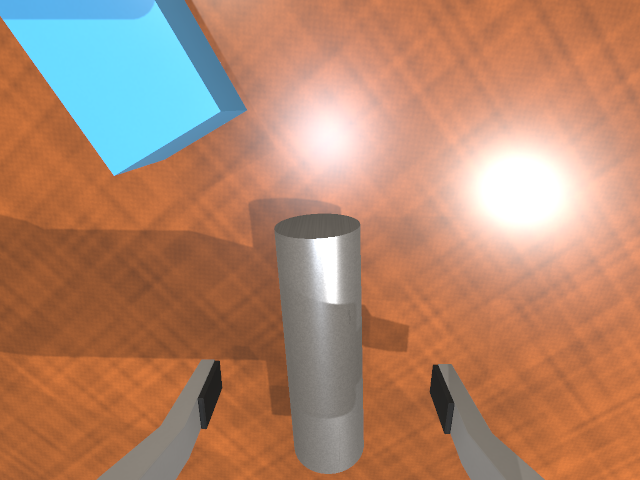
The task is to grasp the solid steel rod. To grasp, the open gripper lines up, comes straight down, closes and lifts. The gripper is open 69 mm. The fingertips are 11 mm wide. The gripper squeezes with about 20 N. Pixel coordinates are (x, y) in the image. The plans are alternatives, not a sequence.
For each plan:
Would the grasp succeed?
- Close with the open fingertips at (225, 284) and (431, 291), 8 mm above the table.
Yes.
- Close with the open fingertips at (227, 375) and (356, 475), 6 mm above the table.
No.
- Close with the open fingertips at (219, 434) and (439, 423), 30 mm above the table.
No.
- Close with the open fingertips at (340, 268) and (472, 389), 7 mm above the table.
No.
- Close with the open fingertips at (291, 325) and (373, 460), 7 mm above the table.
No.
